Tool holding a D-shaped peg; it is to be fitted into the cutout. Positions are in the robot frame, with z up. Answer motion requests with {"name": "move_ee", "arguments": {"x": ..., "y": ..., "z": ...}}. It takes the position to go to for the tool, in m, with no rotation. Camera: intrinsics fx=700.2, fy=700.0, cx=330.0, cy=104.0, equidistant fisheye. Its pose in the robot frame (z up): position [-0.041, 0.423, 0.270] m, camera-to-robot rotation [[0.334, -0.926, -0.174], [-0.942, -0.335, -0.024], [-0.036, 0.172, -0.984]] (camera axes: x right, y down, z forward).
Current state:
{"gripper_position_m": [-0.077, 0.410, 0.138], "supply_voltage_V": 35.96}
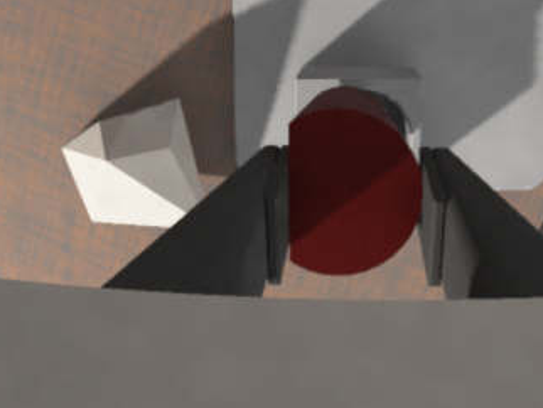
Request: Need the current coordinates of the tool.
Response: [-0.077, 0.410, 0.138]
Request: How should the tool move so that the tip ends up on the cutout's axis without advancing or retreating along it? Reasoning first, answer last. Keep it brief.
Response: Now at [-0.077, 0.410, 0.138]
Move by [-0.002, -0.006, 0.000]
x: -0.077 - 0.002 = -0.079
y: 0.410 - 0.006 = 0.404
z: 0.138 + 0.000 = 0.138
Answer: {"name": "move_ee", "arguments": {"x": -0.079, "y": 0.404, "z": 0.138}}
